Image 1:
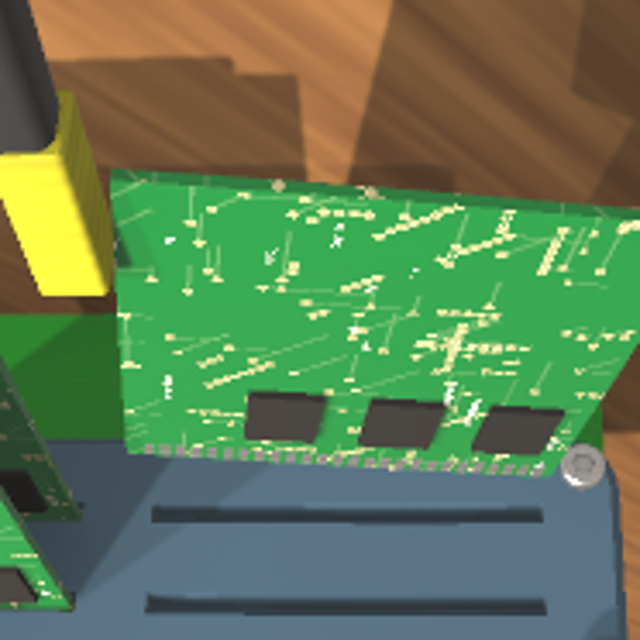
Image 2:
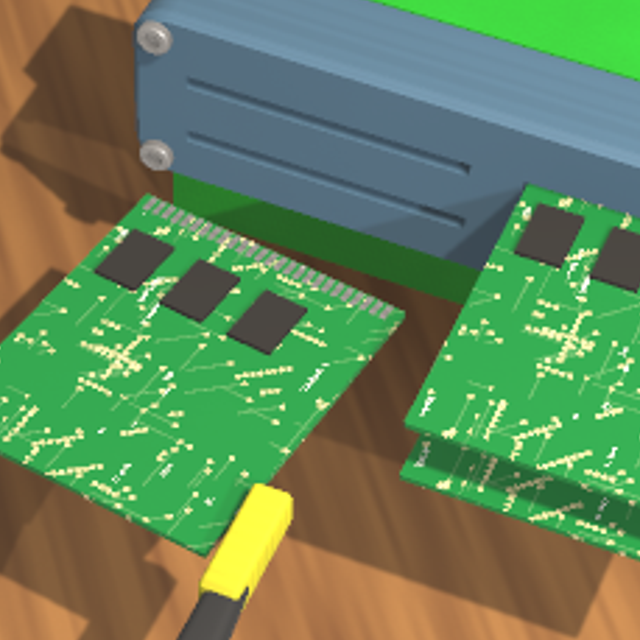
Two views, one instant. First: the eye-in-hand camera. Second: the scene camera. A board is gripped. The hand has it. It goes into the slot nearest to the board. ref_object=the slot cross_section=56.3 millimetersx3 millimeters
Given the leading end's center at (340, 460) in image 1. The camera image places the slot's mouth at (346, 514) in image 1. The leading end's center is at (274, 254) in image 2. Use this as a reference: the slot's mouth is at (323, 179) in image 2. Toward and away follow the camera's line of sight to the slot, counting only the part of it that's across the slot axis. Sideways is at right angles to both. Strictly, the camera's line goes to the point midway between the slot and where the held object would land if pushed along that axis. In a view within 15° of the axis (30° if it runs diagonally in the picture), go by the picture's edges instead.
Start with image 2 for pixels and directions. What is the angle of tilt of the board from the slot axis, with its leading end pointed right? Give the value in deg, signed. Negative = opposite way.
+9

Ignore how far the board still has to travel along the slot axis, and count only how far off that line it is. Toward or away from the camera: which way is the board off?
Toward the camera

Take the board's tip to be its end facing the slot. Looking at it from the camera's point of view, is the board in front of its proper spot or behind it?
front

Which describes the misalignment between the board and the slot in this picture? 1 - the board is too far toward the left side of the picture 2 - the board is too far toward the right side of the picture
1

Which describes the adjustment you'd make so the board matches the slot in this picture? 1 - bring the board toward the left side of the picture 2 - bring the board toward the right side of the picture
2
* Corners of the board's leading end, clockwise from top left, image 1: (133, 442), (543, 466), (543, 477), (132, 454)
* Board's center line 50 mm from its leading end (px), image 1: (393, 281)
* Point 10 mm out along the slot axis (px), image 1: (343, 487)
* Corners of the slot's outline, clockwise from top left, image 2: (186, 129), (465, 218), (464, 229), (186, 141)
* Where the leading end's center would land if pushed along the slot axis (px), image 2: (323, 172)
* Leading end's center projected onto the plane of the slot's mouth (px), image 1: (347, 525)

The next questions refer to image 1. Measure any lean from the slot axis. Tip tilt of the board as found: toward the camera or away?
As found, the tip is tilted 4° away from the camera.

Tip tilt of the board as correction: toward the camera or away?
As correction, the tip should be tilted 4° toward the camera.
